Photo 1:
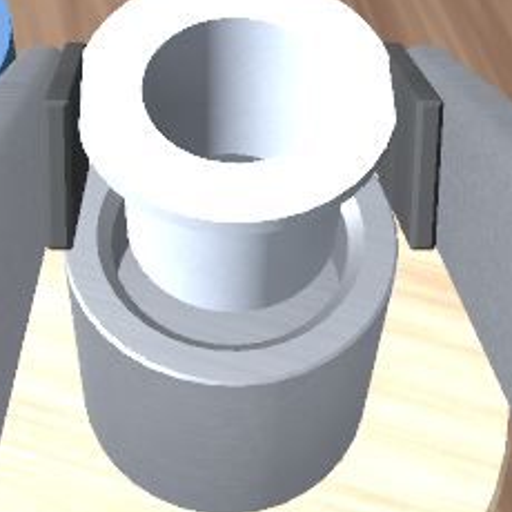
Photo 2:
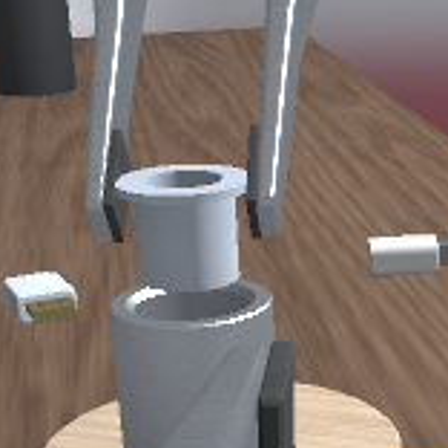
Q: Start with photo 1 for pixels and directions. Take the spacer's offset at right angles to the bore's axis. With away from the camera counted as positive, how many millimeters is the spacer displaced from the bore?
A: -1.7 mm
